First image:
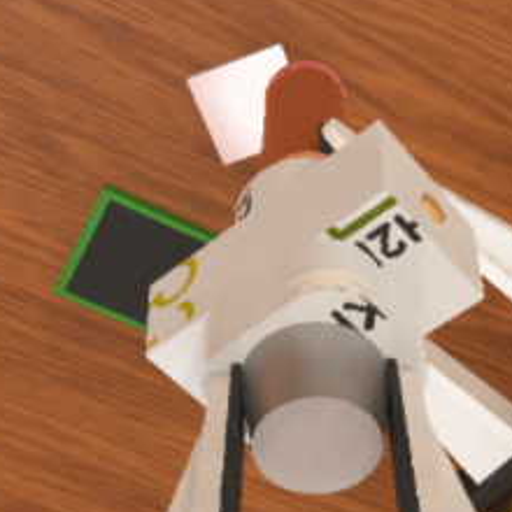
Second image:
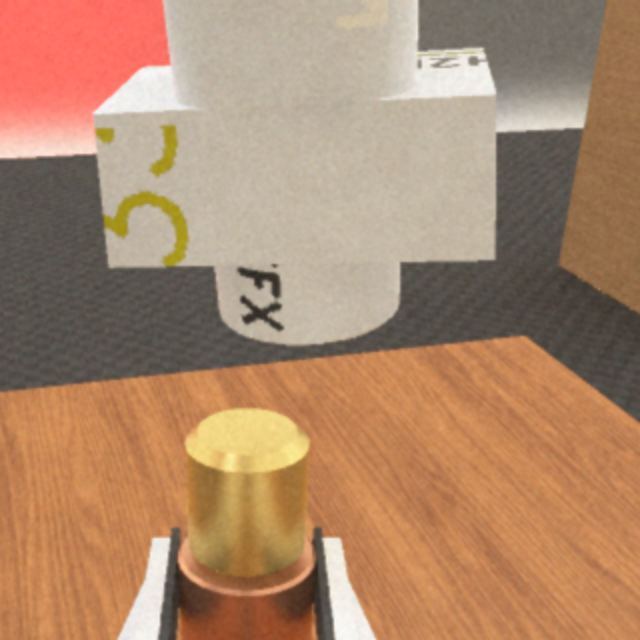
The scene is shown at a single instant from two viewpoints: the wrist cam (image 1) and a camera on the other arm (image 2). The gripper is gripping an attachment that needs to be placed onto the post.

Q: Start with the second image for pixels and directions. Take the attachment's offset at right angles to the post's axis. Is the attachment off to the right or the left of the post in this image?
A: The right

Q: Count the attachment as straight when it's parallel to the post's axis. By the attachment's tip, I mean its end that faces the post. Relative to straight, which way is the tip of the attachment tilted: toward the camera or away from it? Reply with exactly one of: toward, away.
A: away

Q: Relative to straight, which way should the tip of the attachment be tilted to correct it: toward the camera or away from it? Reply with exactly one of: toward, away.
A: toward

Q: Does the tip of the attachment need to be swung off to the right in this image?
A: No.

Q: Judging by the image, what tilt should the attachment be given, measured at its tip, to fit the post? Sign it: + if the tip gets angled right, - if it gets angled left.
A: -4.7°

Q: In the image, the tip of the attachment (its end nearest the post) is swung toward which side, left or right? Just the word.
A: right

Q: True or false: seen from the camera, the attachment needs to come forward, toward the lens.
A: True

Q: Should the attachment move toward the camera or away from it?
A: toward

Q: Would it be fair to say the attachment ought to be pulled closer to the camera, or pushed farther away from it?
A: pulled
